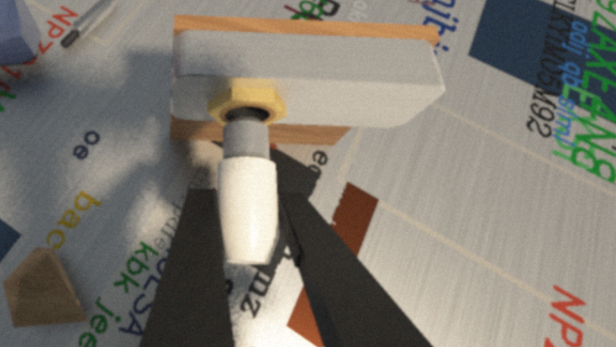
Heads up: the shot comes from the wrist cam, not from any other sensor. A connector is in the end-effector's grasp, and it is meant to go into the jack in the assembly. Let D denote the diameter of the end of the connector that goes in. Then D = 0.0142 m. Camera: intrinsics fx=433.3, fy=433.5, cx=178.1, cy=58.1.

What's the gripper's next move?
Move the connector 1 mm right and 1 mm closer to the camera. Then guide it straight in.
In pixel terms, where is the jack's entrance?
[247, 115]
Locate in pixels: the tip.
[245, 122]
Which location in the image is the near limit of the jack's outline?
[246, 106]
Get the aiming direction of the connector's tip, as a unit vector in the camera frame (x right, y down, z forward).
[0.06, -0.87, 0.49]
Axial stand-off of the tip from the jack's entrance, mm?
2 mm
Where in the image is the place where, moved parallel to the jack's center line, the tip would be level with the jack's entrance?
[245, 116]
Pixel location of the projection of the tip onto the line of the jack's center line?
[247, 121]
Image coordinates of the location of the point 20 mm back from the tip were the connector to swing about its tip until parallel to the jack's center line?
[248, 185]
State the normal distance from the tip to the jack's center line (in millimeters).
1
